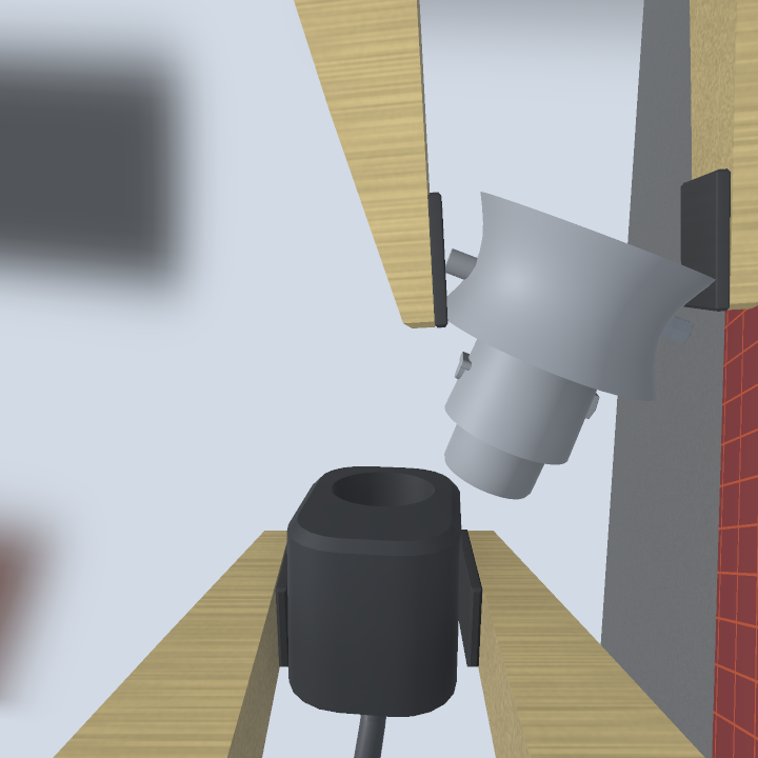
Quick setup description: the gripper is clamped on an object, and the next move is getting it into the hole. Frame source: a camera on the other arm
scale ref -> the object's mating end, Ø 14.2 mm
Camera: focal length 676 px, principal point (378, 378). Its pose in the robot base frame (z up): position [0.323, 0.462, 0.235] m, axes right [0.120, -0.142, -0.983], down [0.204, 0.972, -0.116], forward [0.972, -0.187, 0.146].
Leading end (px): (486, 474)
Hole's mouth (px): (382, 488)
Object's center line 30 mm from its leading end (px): (568, 291)
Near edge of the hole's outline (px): (378, 506)
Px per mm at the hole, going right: 6.4
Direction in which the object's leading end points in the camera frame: [-0.34, 0.90, 0.27]
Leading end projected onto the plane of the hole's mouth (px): (485, 494)

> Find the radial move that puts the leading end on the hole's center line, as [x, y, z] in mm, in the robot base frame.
[0.3, 1.2, 15.8]

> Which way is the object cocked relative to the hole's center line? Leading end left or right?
Left

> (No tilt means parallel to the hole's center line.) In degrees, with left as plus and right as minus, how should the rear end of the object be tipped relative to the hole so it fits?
+20°

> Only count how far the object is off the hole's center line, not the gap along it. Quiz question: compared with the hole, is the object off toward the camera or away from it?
Toward it

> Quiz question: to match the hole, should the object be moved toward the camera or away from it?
Away from it

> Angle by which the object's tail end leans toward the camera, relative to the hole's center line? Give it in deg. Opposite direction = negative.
+5

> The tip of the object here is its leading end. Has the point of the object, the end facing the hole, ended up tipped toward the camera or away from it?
Away from it

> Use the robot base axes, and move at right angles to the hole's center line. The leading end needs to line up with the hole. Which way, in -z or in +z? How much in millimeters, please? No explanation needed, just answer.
+z, 16 mm
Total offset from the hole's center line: 16 mm
